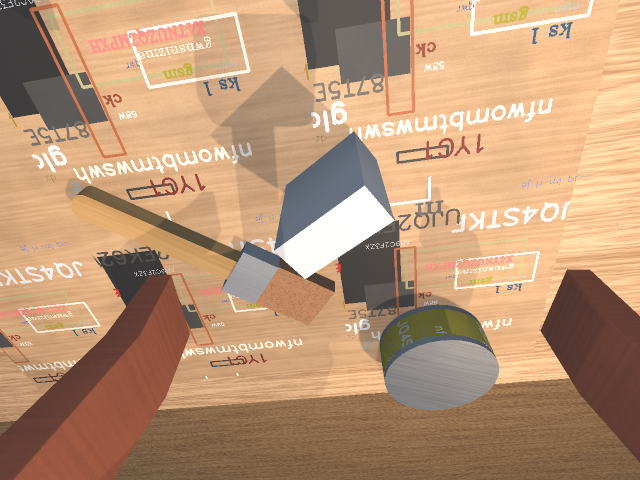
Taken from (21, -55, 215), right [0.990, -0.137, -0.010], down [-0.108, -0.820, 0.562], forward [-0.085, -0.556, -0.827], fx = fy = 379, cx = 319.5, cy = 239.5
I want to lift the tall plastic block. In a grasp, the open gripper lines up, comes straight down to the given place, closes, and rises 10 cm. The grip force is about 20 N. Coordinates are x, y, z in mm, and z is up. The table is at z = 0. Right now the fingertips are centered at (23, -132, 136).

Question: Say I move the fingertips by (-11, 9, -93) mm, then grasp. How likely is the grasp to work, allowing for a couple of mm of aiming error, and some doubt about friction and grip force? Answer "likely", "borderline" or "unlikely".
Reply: unlikely
